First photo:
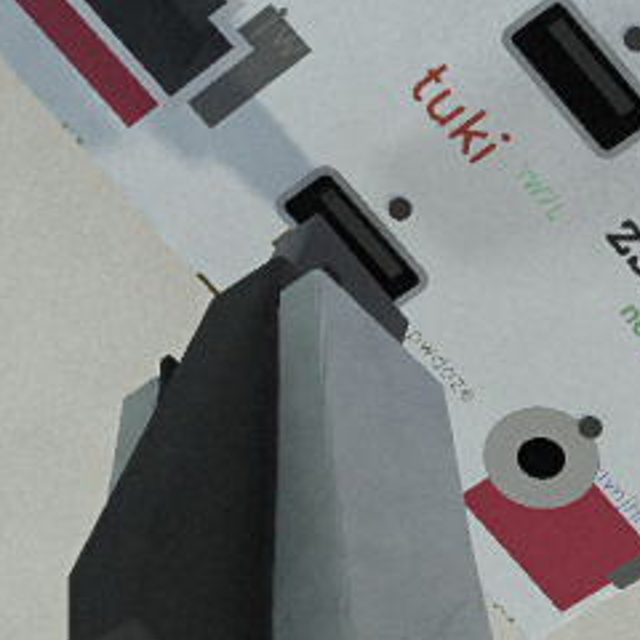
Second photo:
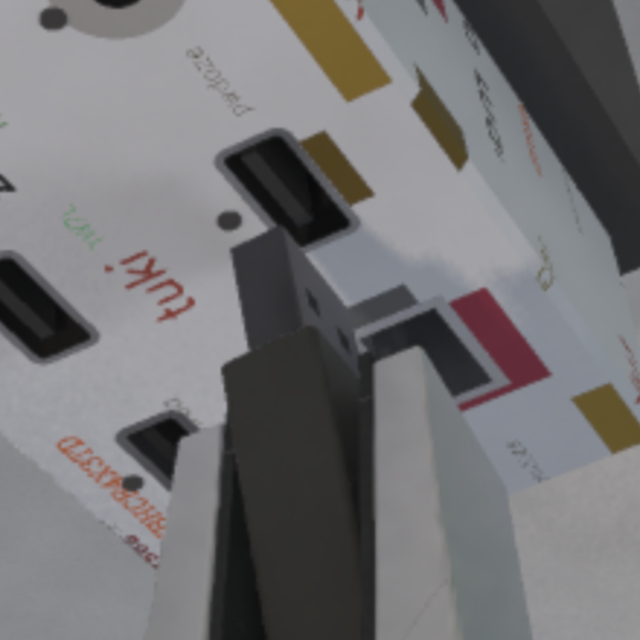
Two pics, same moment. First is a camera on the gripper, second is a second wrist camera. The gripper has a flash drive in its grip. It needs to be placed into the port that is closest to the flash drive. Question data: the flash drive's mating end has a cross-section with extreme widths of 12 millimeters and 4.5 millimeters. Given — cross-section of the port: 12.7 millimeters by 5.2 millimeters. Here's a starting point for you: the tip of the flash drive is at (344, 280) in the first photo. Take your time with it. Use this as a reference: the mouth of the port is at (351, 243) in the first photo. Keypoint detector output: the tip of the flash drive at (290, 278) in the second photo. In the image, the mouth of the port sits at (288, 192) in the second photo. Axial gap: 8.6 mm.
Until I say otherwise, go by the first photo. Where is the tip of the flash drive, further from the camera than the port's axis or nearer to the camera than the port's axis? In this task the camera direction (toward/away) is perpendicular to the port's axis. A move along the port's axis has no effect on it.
nearer
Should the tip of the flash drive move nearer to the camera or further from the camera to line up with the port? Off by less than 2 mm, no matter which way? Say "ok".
ok
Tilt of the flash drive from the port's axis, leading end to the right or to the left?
right
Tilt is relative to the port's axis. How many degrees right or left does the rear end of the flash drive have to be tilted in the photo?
2° right.
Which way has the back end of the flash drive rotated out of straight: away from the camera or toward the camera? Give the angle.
Away from the camera, 3°
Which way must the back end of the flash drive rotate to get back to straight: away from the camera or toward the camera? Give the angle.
Toward the camera, 3°
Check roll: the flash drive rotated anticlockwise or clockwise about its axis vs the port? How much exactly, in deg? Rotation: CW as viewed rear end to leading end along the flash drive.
clockwise, 2°
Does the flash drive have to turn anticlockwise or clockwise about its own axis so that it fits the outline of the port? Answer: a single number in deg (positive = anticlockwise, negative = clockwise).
+2
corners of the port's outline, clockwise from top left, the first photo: (280, 205), (326, 170), (423, 280), (376, 313)
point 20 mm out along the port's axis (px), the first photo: (316, 354)
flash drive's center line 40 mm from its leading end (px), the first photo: (225, 579)
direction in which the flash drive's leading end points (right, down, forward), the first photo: [0.22, -0.37, 0.90]
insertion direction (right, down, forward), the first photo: [0.17, -0.34, 0.93]
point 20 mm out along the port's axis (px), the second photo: (314, 392)
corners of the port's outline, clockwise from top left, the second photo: (220, 158), (279, 132), (353, 225), (297, 249)
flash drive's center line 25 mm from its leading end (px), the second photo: (346, 547)
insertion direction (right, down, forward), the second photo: [-0.11, -0.70, 0.71]
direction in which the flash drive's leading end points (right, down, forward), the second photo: [-0.17, -0.68, 0.72]
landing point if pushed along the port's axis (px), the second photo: (280, 197)
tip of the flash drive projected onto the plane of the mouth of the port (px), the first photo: (358, 236)
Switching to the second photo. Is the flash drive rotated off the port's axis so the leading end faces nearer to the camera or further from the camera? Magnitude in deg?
further, 1°
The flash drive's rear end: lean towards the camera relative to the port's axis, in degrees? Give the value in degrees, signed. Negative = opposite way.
+1
